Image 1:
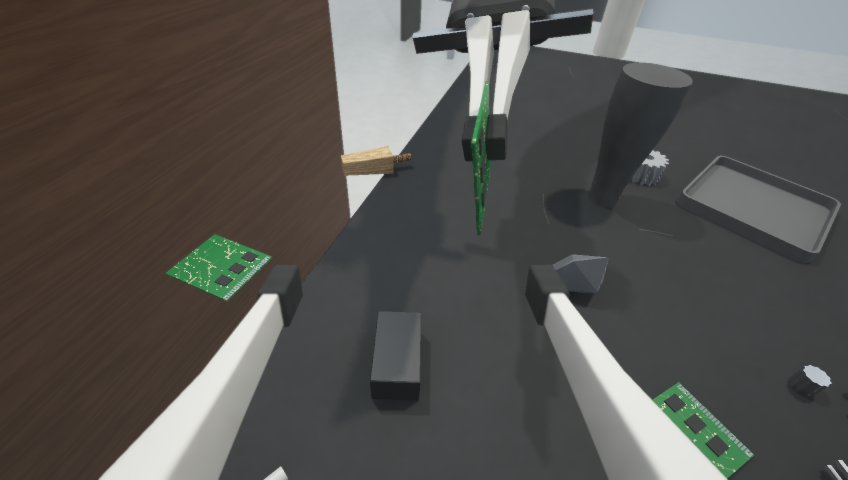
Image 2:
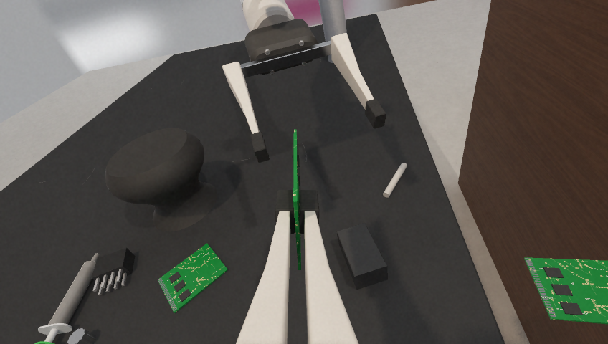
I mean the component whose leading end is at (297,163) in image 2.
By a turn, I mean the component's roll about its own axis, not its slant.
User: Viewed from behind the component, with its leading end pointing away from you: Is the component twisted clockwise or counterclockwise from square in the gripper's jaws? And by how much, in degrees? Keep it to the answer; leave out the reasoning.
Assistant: counterclockwise, 2°
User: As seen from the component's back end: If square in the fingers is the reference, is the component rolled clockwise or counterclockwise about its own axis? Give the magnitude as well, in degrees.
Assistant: counterclockwise, 2°
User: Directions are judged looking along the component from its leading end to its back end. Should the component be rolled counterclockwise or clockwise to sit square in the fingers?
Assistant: counterclockwise
